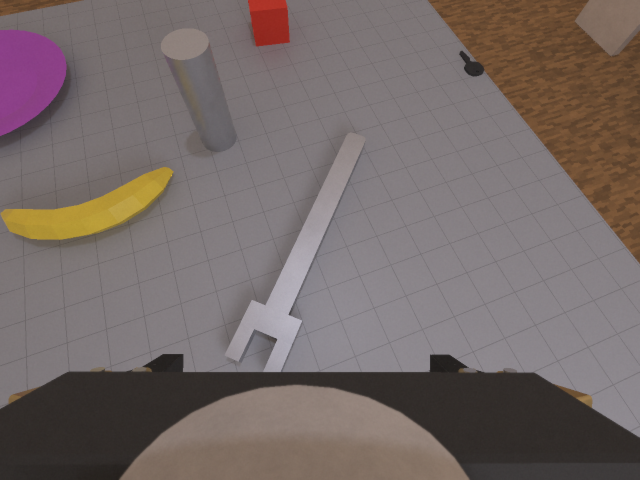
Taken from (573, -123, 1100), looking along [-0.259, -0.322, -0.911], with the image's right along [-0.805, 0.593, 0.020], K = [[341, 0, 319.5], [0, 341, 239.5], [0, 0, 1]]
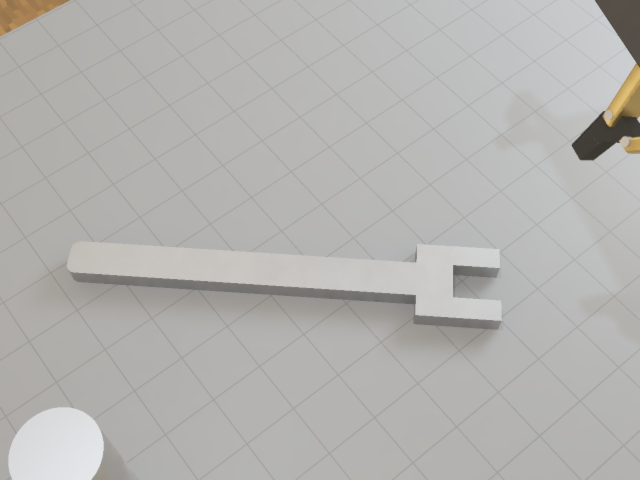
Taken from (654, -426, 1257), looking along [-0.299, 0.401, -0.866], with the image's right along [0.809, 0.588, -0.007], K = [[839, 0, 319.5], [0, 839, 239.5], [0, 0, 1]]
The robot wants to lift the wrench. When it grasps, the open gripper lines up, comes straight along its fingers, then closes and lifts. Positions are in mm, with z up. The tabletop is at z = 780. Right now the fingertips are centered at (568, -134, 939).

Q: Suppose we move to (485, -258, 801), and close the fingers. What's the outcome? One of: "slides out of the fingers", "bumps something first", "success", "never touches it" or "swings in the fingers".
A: never touches it

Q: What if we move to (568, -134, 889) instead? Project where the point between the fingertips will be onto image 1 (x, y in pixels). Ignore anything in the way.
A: (308, 371)

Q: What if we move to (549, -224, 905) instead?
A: (250, 228)
